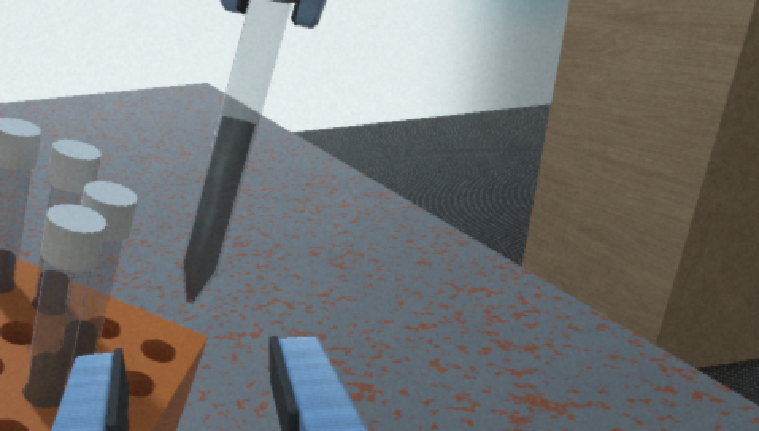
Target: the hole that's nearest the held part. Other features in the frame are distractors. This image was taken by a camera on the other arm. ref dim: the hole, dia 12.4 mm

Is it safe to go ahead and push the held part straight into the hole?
No. Swing the held part's tail end 18 degrees towards the camera, pivoting on its tip. Shift the held part 5 mm left and 2 mm away from the camera. Then push it straight in.
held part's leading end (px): [190, 301]
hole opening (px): [158, 350]
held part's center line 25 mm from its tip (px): [211, 223]
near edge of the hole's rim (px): [155, 361]
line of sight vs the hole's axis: 55 degrees
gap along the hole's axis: 23 mm
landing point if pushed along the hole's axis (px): [172, 357]
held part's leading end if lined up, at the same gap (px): [175, 294]
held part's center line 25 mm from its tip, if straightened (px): [211, 230]
